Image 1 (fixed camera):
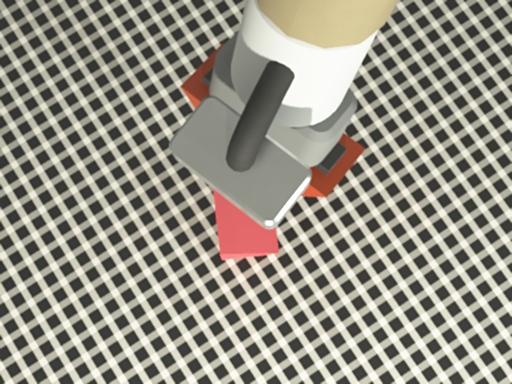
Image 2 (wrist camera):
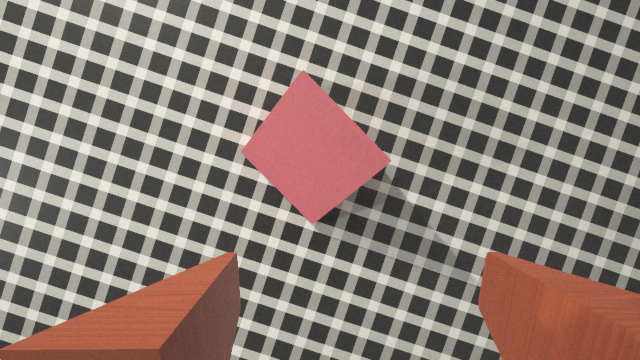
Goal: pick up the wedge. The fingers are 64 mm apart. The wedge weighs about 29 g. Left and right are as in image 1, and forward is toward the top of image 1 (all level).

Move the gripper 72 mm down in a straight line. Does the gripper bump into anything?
Yes.
